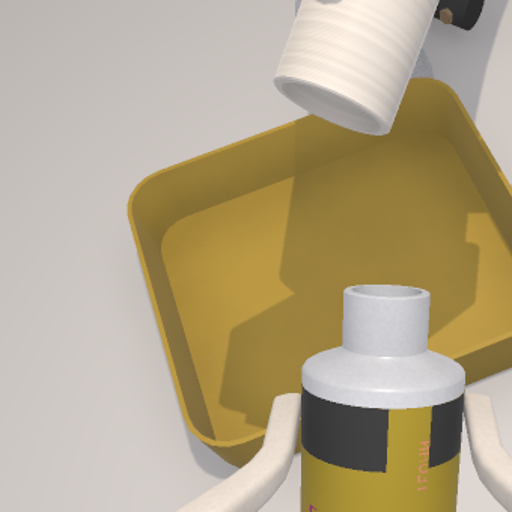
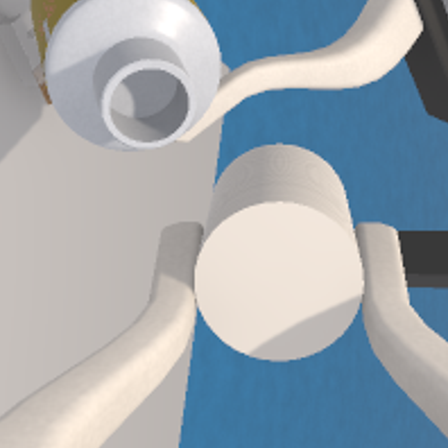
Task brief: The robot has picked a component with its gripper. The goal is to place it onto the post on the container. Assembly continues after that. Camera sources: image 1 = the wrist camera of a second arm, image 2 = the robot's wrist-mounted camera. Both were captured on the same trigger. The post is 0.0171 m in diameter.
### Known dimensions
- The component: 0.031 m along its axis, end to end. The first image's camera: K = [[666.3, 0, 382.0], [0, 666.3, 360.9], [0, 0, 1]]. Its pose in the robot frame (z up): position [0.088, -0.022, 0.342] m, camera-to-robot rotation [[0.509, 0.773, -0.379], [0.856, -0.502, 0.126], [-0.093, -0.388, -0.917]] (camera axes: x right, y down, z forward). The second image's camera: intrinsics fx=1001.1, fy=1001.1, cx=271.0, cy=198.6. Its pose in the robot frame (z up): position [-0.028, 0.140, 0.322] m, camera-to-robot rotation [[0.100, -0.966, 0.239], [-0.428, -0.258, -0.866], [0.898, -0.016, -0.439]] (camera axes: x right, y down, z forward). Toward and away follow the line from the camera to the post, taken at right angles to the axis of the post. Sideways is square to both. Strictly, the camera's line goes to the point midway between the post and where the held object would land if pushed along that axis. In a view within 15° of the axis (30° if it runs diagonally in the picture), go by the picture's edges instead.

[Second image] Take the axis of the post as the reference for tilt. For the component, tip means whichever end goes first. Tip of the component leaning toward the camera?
No
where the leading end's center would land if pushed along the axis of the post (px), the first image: (328, 297)
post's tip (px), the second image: (149, 106)
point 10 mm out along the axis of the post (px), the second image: (159, 130)
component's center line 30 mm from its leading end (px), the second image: (278, 279)
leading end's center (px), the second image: (279, 210)
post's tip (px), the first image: (387, 290)
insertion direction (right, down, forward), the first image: [-0.04, 0.97, 0.25]
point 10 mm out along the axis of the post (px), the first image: (389, 239)
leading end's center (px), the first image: (331, 108)
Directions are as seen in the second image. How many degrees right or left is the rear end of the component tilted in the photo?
9° left.
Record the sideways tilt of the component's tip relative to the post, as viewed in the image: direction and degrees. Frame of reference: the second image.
Right, 9°
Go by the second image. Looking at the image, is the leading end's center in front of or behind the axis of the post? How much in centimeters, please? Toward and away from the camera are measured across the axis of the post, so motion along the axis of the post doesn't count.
behind, 1.01 cm
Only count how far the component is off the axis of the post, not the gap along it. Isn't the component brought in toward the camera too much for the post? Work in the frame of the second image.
No
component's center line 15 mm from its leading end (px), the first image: (363, 22)
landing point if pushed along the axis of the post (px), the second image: (230, 123)
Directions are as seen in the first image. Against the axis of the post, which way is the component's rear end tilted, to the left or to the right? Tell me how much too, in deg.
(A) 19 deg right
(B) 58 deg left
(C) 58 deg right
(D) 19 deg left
A
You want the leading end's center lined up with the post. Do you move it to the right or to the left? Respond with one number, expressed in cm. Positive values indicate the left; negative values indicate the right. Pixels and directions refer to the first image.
-1.11
